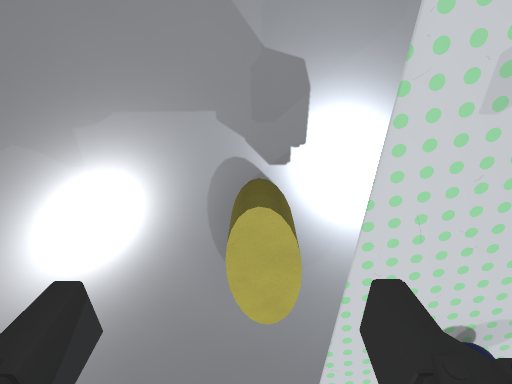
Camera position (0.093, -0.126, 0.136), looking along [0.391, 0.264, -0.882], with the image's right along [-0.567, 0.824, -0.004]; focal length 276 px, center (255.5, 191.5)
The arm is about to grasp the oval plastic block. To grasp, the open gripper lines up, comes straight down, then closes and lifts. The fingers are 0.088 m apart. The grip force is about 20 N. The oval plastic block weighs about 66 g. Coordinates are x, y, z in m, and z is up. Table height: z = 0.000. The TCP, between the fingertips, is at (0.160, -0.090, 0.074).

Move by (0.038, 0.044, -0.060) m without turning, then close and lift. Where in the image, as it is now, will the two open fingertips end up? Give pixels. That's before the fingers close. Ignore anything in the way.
(194, 288) and (337, 287)

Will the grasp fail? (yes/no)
no

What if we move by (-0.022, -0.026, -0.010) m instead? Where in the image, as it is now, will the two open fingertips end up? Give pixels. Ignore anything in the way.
(52, 206) and (342, 204)

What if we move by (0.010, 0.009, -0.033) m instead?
(144, 266) and (338, 265)

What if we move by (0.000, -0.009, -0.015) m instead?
(91, 263) and (332, 261)

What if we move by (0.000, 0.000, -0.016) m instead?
(116, 271) and (350, 270)

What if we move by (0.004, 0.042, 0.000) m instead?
(201, 357) and (438, 357)

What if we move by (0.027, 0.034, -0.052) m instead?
(185, 280) and (341, 279)

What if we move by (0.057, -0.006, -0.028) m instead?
(72, 321) and (252, 320)
